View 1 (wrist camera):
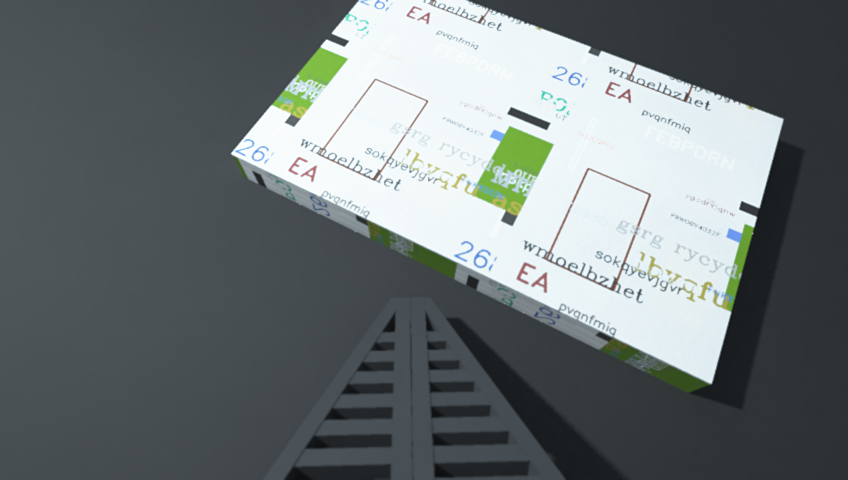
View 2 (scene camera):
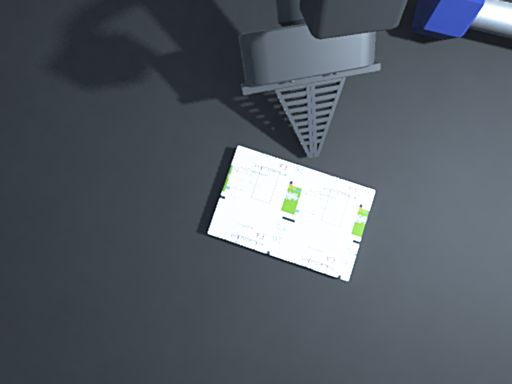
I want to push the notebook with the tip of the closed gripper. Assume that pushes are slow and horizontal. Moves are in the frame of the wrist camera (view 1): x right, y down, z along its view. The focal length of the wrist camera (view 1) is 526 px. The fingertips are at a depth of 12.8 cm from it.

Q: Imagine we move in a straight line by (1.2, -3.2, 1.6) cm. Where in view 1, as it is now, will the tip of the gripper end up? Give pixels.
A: (456, 184)

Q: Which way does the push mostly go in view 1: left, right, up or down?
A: up

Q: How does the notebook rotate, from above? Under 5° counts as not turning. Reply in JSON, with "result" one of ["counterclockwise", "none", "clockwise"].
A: {"result": "clockwise"}

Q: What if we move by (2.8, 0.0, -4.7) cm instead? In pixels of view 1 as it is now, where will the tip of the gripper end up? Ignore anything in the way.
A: (581, 347)
